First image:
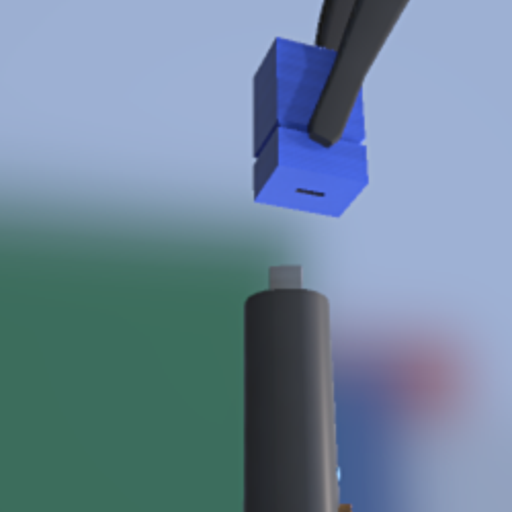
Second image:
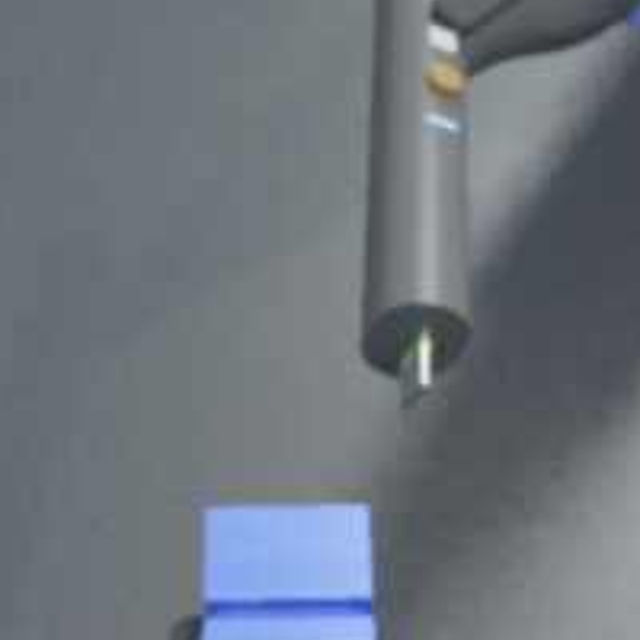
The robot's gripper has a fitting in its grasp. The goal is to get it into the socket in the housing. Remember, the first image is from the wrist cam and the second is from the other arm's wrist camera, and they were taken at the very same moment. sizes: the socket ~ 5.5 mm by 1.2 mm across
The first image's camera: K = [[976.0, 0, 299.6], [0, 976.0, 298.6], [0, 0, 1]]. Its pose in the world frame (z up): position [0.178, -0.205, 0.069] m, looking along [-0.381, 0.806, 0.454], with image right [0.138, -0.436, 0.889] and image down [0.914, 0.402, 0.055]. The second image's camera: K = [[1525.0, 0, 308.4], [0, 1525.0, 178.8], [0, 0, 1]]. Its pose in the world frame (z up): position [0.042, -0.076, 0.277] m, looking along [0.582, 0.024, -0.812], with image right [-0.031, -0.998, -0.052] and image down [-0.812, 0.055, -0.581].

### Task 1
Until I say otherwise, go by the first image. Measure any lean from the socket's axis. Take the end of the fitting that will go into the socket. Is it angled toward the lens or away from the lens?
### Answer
Away from the lens
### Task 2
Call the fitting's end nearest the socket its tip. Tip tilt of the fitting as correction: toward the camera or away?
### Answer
As correction, the tip should be tilted 5° toward the camera.
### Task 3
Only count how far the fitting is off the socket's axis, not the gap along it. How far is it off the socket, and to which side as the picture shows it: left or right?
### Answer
4.6 mm to the left
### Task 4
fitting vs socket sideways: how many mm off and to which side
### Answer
4.6 mm, left
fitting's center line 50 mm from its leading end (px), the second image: (418, 73)
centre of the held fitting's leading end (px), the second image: (414, 397)
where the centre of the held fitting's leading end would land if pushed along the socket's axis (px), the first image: (282, 141)
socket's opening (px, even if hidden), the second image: (287, 559)
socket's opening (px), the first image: (310, 192)
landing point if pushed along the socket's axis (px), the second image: (433, 614)
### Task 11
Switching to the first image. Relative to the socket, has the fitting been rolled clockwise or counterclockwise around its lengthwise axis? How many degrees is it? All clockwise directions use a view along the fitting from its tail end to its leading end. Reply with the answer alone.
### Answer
counterclockwise, 22°
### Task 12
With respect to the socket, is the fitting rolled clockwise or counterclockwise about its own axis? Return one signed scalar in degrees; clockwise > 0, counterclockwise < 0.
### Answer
-22
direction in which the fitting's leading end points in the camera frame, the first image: [-0.03, -0.86, 0.51]
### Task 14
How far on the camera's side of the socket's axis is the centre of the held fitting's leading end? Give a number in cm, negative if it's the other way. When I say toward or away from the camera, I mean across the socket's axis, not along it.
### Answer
1.64
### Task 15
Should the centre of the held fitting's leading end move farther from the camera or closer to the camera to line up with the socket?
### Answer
farther
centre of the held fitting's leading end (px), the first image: (285, 267)
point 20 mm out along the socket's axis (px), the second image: (284, 368)
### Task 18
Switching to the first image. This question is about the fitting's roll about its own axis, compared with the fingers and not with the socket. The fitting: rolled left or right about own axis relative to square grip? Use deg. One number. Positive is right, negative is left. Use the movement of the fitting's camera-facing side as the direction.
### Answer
0
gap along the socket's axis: 2.38 cm
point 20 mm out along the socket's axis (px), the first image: (314, 290)
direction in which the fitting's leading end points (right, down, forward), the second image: [-0.06, 0.71, -0.70]
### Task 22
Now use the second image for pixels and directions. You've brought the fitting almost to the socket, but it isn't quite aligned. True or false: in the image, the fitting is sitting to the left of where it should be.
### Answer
False
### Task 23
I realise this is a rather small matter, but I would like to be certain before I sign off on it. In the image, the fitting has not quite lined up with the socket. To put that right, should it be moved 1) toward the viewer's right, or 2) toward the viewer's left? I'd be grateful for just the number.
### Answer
2
